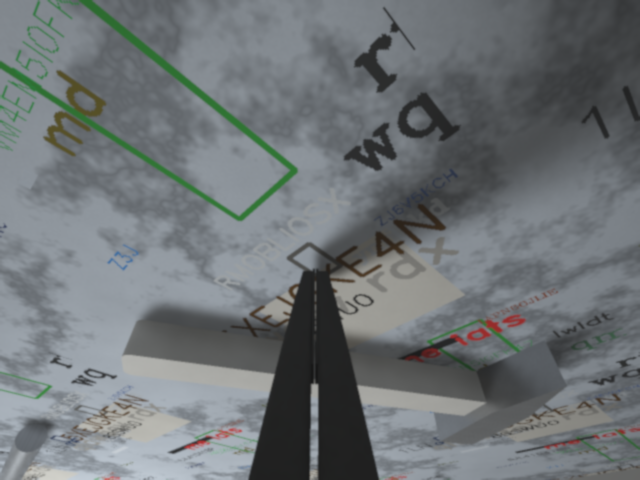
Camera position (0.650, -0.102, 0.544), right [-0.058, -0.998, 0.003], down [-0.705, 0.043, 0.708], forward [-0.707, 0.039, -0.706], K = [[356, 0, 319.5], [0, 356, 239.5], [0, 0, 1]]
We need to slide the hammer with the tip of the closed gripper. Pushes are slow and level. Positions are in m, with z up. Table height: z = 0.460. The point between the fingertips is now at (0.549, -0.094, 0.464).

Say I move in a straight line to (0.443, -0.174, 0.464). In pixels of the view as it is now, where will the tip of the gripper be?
(470, 392)

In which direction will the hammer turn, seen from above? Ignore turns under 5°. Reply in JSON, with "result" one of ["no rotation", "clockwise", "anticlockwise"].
{"result": "anticlockwise"}

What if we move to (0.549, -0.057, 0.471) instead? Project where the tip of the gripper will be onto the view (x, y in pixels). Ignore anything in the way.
(208, 300)

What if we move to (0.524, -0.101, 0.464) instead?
(336, 318)
